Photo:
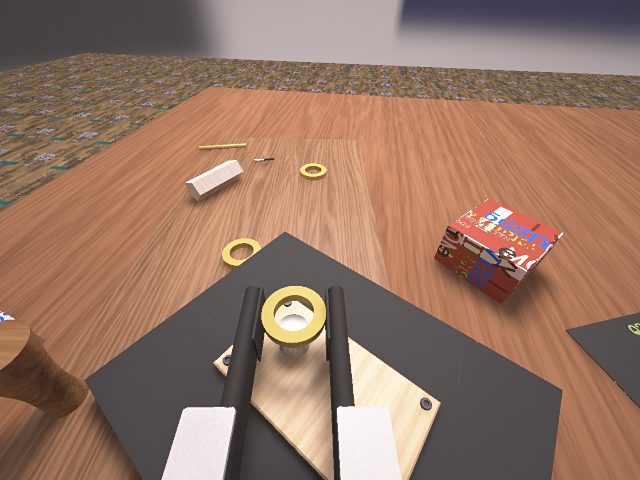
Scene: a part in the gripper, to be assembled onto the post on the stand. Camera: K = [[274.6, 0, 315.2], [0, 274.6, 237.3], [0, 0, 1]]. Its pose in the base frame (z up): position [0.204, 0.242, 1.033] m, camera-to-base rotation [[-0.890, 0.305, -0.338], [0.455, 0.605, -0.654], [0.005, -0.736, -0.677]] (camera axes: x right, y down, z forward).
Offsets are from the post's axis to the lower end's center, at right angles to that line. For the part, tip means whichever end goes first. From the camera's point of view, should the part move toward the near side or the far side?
Toward the near side.
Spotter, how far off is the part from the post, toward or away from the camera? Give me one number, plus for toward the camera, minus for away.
-1.1 mm
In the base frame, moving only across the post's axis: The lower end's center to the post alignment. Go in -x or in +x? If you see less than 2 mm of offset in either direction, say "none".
none
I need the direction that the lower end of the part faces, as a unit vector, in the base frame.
[0.00, 0.00, -1.00]
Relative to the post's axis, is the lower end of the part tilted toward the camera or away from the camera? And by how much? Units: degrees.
0 deg
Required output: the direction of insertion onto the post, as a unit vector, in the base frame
[0.00, 0.00, -1.00]
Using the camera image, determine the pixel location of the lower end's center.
(294, 317)
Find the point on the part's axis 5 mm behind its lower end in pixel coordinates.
(293, 312)
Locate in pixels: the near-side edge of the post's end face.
(294, 344)
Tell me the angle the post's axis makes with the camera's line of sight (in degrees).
29 deg
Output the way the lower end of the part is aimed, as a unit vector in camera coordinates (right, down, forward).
[-0.01, 0.74, 0.68]
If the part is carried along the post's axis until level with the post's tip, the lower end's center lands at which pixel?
(295, 326)
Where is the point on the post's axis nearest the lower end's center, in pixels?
(292, 320)
